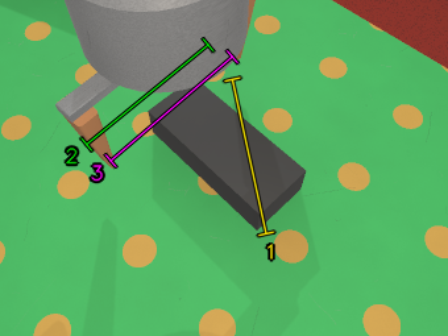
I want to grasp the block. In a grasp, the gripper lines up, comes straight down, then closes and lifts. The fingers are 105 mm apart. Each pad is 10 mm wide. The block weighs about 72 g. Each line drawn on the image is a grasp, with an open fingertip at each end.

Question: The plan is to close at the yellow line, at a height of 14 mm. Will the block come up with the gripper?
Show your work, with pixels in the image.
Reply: Open fingertips: (232, 79) and (266, 233)
Way in: clear.
The fingers overlap it by 10 mm from their tips.
Width at the pads: 65 mm
Once gripped, the pads press on it about 15° from head-on.
Weight: about 72 g
Center of mass: (224, 150), 19 mm horizontally from the middle of where it's gripped
The pads can hold that.
Answer: Yes.
